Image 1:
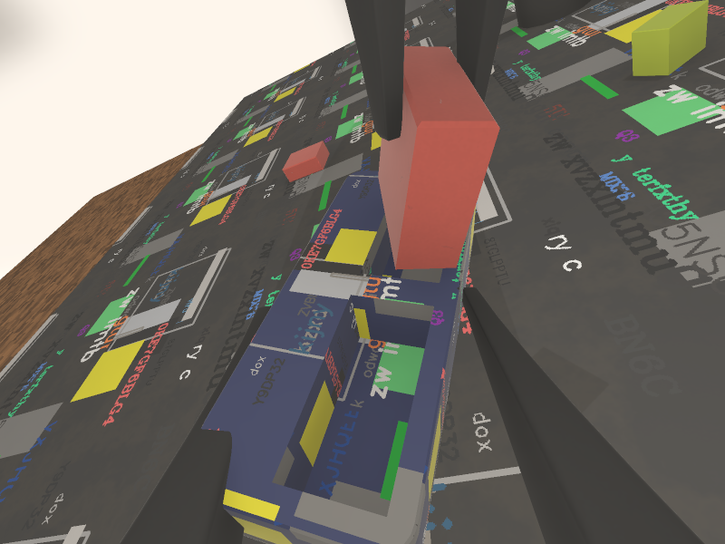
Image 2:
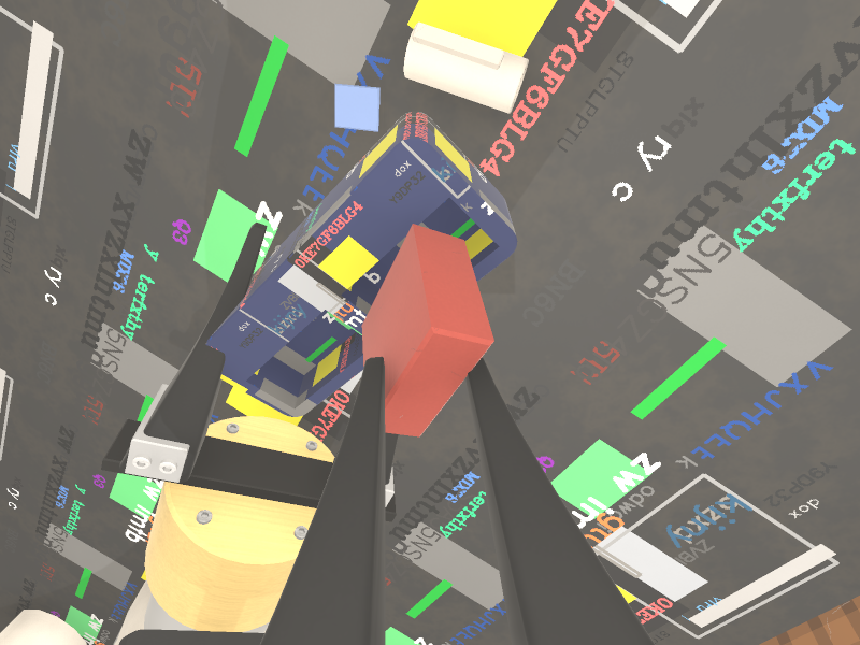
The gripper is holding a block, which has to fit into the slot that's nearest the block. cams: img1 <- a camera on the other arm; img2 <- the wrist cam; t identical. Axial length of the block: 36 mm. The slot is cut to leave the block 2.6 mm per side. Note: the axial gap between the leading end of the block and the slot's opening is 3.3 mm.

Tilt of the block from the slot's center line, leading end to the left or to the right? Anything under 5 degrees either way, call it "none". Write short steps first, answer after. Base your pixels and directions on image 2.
Leading end at (409, 283)
30 mm back along its center line: (422, 371)
If it were straight, that would be at (405, 360)
The difference has a component of 17.5 px to the right
At about 4.5 px/mm, that's 17.5 / 4.5 = 3.9 mm
Its tail end leans asin(3.9 / 30) = 7° that way, so its leading end points to the left
So: Left
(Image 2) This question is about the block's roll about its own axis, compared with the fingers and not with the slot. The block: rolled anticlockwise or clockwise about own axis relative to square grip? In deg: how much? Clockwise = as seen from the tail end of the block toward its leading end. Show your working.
Across its leading end, its midline runs from (387, 277) to (430, 289)
Square in the fingers, that would run from (386, 286) to (432, 280)
So it's rolled about 28° clockwise
So: Clockwise, 28 degrees
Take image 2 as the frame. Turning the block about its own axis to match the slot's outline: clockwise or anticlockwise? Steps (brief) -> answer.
Across its leading end, its midline runs from (387, 277) to (430, 289)
Matched to the slot, that would run from (392, 272) to (425, 294)
So it's rolled about 21° anticlockwise
So: Clockwise
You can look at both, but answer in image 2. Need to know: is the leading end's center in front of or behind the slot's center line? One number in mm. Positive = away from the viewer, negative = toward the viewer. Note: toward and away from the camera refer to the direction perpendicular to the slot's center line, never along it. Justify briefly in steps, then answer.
Image 2: leading end at (409, 283), slot at (417, 271)
Image 1: leading end at (412, 219), slot at (415, 223)
Let g be the gap along the axis, d the offset away from image 2's camera, and s the offset to the right in image 2
s ≈ -2.0 mm
In image 2 it looks 3.2 mm out along the axis: 0.54 g + 0.84 d + 0.01 s = 3.2
In image 1 it looks 1.1 mm out along the axis: 0.79 g - 0.53 d + 0.3 s = 1.1
Solving: g = 3.3 mm, d = 1.7 mm
So: 1.7
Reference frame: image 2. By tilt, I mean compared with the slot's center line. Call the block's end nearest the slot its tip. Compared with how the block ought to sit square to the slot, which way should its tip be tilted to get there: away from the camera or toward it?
Away from the camera
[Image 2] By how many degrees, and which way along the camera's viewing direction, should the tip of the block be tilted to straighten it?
7° away from the camera
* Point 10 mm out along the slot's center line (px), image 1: (414, 192)
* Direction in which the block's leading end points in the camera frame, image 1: [-0.05, 0.68, 0.73]
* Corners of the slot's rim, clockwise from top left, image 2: (340, 295), (449, 197), (499, 246), (391, 332)
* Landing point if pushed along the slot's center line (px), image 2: (409, 276)
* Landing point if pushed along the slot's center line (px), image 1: (412, 229)
